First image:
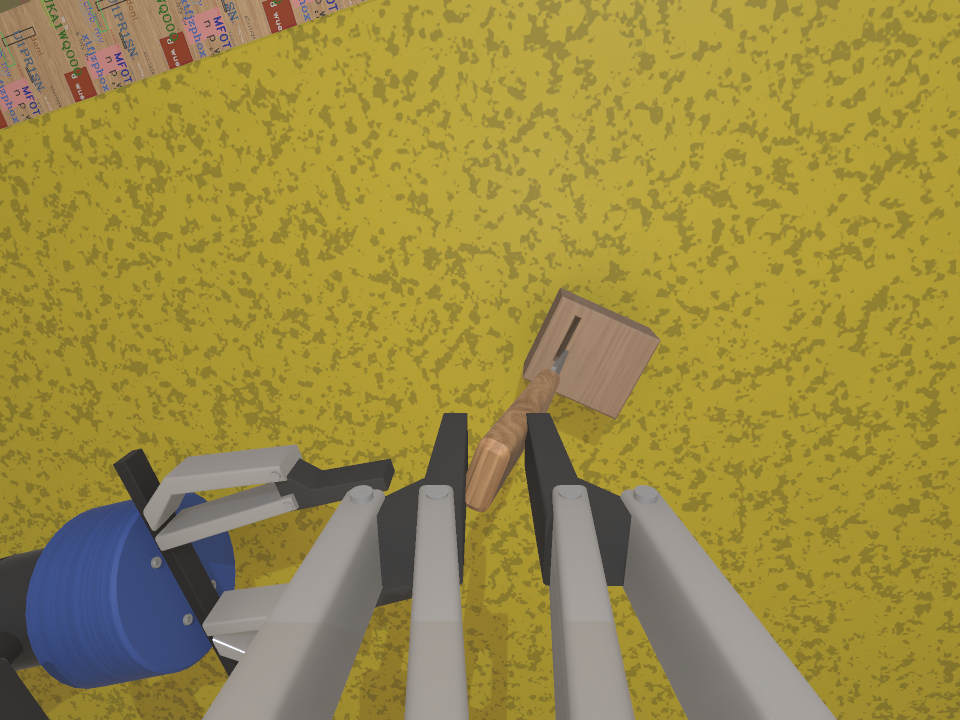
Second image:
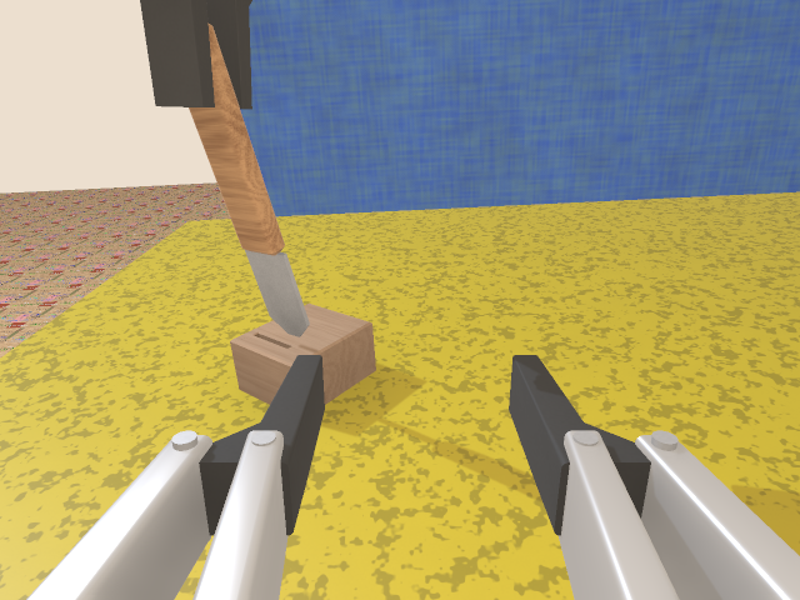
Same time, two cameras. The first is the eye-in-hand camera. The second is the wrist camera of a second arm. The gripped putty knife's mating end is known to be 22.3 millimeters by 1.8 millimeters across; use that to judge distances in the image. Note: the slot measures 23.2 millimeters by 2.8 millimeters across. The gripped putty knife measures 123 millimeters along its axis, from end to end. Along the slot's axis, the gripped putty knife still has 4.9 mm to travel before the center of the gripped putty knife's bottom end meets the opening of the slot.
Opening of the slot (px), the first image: (566, 340)
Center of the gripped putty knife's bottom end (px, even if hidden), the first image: (560, 369)
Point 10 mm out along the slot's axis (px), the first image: (568, 345)
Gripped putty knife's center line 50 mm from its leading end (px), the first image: (539, 397)
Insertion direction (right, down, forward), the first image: [0.11, -0.29, 0.95]
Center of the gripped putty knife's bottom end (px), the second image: (294, 335)
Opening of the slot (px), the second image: (272, 340)
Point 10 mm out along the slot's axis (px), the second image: (269, 319)
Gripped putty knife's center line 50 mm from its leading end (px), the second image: (258, 232)
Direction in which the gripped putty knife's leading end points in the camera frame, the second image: [0.18, 0.82, 0.54]
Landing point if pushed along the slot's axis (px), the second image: (296, 345)
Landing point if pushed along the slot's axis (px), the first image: (559, 366)

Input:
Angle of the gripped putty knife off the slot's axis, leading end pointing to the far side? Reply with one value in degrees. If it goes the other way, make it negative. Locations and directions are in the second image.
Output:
7

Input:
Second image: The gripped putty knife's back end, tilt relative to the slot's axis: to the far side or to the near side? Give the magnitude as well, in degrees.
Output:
Near side, 7°

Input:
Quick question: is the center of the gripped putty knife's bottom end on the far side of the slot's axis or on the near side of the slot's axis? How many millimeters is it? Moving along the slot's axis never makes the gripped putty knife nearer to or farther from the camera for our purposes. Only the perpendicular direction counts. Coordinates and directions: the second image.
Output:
Near side, 9 mm

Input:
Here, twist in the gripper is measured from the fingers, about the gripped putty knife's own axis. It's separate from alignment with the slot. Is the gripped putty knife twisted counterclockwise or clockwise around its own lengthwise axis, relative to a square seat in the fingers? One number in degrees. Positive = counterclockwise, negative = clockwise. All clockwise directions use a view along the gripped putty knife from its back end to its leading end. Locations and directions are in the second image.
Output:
-21

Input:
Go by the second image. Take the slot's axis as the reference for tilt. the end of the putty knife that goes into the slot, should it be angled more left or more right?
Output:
left

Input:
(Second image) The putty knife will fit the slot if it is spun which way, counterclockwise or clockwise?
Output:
clockwise

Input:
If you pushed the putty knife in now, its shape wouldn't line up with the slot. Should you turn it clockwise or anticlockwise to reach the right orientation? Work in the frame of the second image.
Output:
Turn it clockwise.

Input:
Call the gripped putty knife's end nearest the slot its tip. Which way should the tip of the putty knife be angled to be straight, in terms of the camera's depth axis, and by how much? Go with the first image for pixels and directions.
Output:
Toward the camera, 7°
